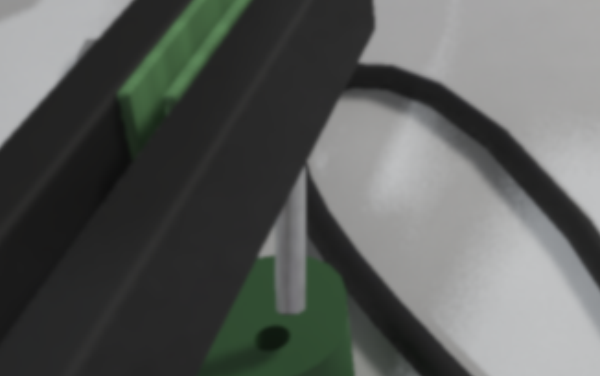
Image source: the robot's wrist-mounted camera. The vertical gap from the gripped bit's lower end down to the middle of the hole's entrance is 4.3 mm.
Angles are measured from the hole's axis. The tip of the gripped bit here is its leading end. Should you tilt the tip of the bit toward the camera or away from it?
away
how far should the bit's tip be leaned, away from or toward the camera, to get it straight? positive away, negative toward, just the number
+19.3°
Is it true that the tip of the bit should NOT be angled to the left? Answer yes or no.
yes
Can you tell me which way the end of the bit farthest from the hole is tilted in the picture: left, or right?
Right
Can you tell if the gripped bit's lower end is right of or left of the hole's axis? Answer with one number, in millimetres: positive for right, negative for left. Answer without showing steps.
2.8
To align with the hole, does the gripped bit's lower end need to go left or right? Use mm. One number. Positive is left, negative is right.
2.8
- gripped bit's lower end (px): x=290, y=310
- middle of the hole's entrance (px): x=272, y=338
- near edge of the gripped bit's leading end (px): x=292, y=316
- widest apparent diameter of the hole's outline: 37 px
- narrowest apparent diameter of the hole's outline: 25 px
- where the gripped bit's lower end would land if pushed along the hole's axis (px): x=294, y=335
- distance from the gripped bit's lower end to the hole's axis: 2.8 mm
